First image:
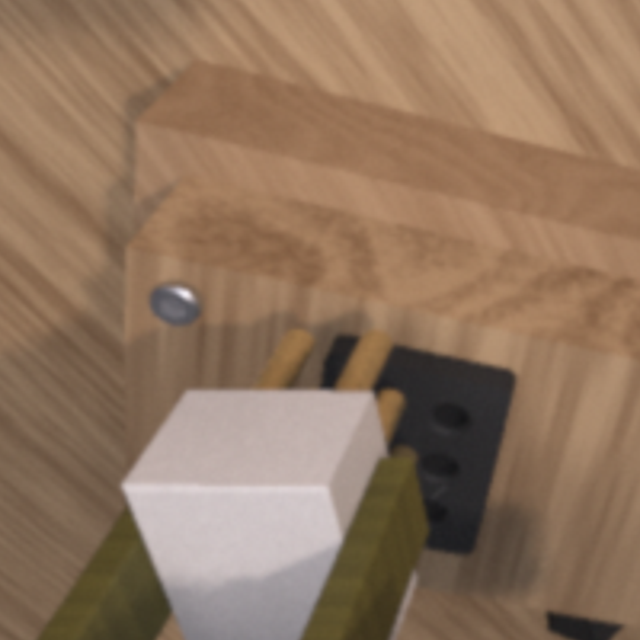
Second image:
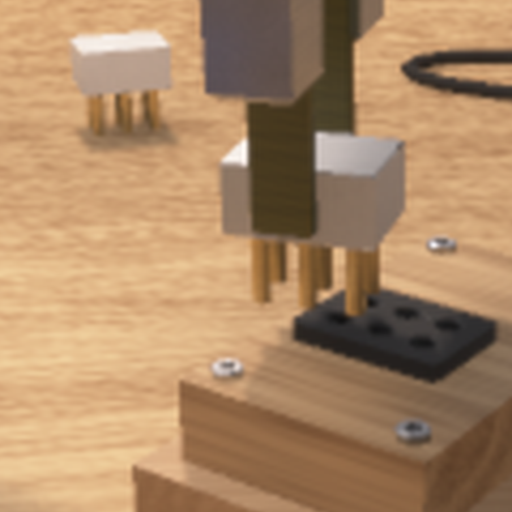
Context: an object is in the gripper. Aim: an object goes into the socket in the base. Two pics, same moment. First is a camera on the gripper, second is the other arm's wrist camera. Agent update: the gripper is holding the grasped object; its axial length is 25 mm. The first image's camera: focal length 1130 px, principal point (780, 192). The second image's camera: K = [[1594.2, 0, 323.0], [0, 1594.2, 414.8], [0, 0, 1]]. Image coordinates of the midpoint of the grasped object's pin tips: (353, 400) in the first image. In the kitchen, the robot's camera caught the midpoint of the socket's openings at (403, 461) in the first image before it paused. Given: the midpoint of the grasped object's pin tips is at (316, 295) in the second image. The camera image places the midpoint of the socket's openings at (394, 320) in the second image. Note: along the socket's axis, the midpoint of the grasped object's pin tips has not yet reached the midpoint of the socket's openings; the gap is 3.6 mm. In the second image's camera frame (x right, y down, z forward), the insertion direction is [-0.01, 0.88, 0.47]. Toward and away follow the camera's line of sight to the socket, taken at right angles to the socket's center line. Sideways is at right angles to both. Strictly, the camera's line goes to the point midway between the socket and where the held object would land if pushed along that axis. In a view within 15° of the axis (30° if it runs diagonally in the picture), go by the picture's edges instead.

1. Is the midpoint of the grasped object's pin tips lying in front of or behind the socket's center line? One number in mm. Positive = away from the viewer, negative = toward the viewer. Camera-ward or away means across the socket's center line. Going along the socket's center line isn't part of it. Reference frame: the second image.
+1.4
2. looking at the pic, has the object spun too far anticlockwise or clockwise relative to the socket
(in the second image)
anticlockwise
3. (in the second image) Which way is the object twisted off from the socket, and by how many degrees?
Counterclockwise, 17°
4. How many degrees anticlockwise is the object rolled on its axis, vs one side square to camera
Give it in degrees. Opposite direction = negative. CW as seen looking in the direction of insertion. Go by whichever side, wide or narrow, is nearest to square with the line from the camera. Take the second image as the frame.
-19
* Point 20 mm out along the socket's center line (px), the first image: (351, 607)
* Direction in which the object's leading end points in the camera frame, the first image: [0.01, -0.51, 0.86]
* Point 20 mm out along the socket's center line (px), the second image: (398, 205)
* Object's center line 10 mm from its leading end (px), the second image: (315, 239)
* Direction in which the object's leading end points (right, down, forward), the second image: [0.02, 0.87, 0.49]
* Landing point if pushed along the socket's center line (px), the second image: (316, 315)
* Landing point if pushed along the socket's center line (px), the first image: (363, 378)
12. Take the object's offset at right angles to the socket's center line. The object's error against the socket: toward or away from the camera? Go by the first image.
Toward
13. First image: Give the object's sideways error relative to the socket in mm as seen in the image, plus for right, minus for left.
-7.5 mm
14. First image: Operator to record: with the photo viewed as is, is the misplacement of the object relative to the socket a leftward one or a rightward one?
Leftward
